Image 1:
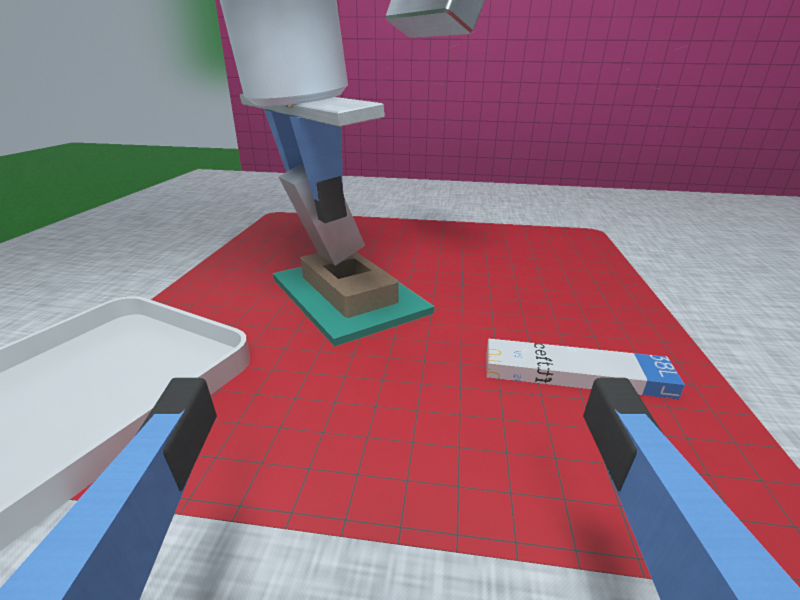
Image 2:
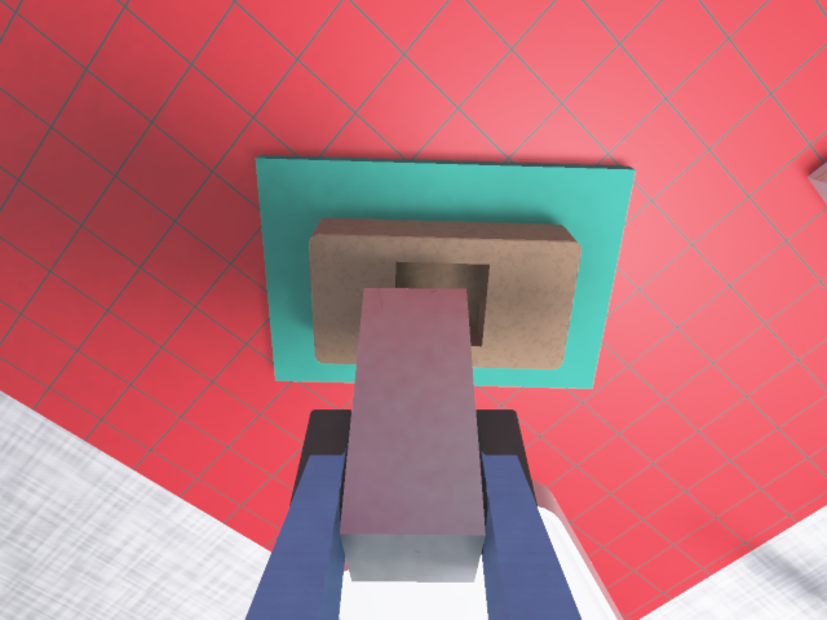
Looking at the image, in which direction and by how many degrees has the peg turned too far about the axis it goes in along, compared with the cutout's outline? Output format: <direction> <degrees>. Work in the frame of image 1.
counterclockwise 1.7

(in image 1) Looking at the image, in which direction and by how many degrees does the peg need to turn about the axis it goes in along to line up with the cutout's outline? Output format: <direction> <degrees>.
clockwise 1.7

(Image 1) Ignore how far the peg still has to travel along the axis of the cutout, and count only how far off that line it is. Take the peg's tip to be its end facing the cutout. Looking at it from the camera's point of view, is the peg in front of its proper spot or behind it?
behind

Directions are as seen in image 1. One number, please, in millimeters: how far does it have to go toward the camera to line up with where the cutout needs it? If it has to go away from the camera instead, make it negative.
+6.3 mm

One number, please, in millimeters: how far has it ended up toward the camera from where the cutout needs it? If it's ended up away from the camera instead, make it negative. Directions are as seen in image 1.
-6.3 mm

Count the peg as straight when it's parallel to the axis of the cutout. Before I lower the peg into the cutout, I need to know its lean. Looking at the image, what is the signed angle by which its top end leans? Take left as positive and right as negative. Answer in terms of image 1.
19.4°

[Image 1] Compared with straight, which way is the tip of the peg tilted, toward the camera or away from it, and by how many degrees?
Away from the camera, 9.8°

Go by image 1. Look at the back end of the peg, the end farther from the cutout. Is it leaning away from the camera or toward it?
Toward it

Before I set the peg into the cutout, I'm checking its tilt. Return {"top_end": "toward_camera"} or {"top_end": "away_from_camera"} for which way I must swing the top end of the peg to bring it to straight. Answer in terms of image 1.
{"top_end": "away_from_camera"}

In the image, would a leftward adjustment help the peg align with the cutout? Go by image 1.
No

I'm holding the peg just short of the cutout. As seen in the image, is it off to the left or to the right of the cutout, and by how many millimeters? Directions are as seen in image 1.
To the left, 2.9 mm

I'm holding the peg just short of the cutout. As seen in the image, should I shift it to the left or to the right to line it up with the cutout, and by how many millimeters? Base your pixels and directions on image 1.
To the right, 2.9 mm
